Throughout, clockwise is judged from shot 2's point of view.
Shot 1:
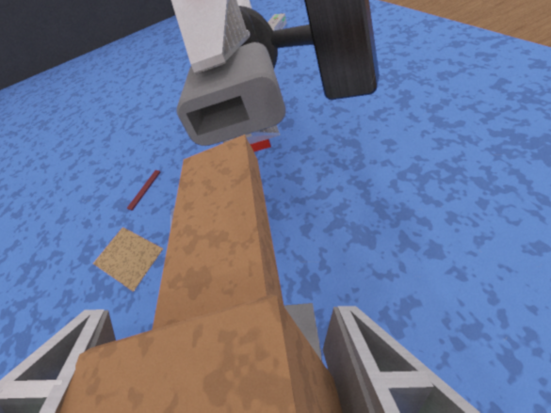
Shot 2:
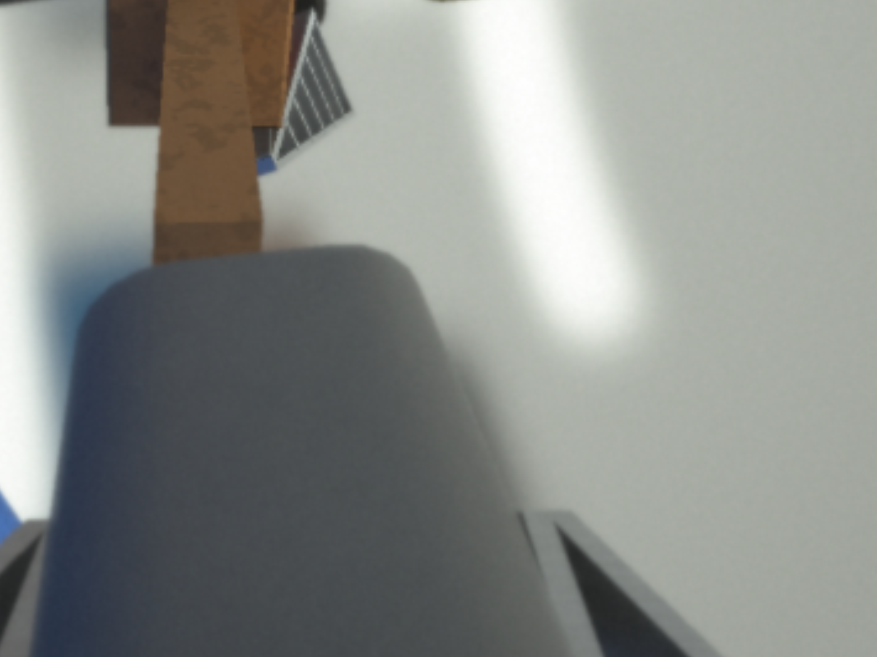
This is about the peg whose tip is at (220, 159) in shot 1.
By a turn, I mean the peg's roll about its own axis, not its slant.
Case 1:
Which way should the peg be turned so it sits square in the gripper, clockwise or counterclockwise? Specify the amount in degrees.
Counterclockwise, 26°
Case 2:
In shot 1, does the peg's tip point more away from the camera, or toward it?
Away
